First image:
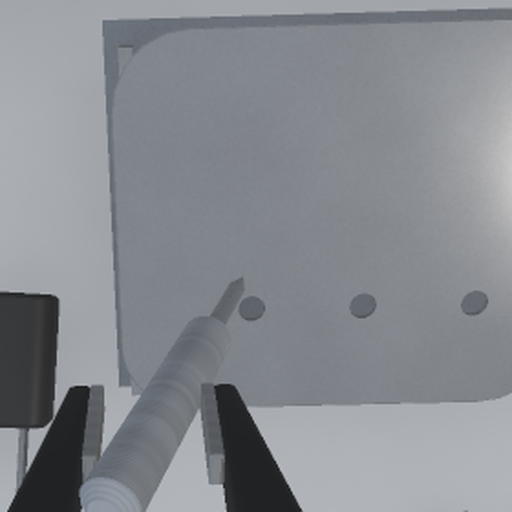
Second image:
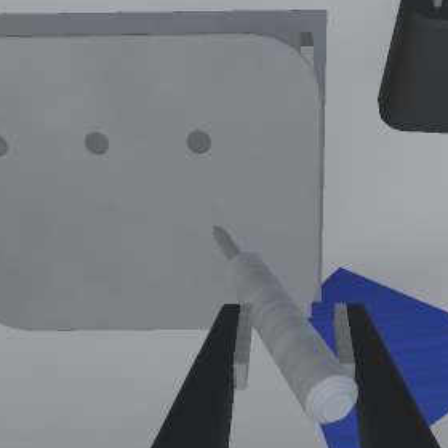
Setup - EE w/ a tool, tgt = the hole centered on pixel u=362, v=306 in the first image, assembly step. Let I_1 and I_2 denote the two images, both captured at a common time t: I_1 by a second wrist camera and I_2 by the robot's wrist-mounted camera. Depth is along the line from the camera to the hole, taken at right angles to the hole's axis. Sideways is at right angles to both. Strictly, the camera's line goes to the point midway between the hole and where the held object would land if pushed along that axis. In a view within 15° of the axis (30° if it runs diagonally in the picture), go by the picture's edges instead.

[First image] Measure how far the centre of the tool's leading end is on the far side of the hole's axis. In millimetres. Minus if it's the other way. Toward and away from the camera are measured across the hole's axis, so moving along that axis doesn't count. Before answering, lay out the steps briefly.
The first image: tip at (242, 278), hole at (362, 306)
The second image: tip at (214, 226), hole at (96, 143)
Let g be the gap along the axis, d the offset away from the first image's camera, and s the offset to the right in the first image
s ≈ -19.4 mm
In the first image it looks -18.7 mm out along the axis: 0.45 g + 0.89 d + 0.11 s = -18.7
In the second image it looks 1.2 mm out along the axis: 0.47 g - 0.31 d + 0.83 s = 1.2
Solving: g = 18.4 mm, d = -27.9 mm
So: -27.9
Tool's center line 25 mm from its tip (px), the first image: (208, 336)
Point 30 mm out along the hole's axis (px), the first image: (403, 360)
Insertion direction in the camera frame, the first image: [0.00, -0.39, 0.92]
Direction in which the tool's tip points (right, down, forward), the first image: [0.35, -0.47, 0.81]
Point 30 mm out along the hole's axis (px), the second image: (61, 197)
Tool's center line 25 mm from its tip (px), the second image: (244, 270)
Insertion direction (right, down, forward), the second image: [0.00, -0.54, 0.84]
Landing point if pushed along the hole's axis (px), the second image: (221, 191)
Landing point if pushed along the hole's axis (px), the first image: (232, 251)
